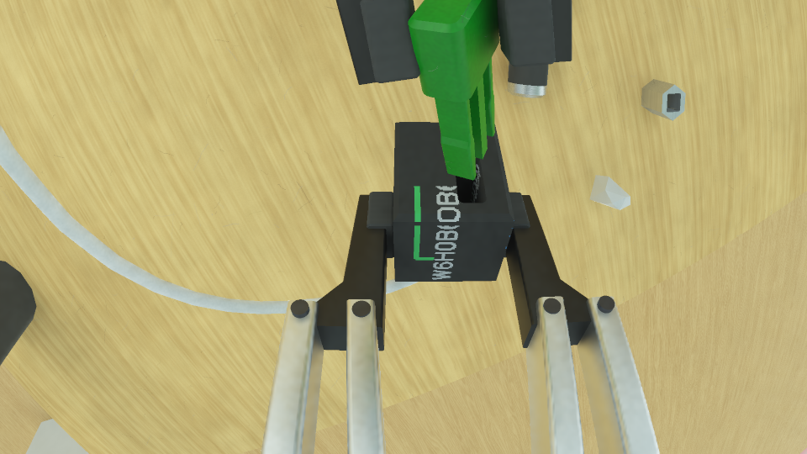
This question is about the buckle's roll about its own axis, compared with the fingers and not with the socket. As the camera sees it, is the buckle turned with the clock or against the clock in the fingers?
with

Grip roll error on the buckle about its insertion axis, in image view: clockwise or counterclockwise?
clockwise

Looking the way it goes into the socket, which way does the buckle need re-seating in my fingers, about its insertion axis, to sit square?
Counterclockwise

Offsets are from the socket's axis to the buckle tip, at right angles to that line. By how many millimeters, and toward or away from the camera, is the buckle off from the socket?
10 mm toward the camera.

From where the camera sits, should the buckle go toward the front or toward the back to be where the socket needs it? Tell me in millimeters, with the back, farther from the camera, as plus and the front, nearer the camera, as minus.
+10 mm

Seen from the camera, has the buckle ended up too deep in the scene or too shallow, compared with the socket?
Too shallow

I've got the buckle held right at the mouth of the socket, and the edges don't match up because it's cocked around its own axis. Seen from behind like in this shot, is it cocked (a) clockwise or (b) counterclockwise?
a

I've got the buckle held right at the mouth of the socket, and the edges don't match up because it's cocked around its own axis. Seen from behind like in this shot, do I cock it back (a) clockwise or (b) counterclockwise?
b

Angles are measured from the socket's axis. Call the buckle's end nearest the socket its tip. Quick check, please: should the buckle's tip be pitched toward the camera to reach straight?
Yes

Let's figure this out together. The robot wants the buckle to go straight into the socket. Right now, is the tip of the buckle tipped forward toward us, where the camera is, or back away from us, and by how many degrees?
Back away from us, 8 degrees.

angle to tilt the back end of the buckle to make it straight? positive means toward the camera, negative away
-8°

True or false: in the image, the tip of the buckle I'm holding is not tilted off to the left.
True

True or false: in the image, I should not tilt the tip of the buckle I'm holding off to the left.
False
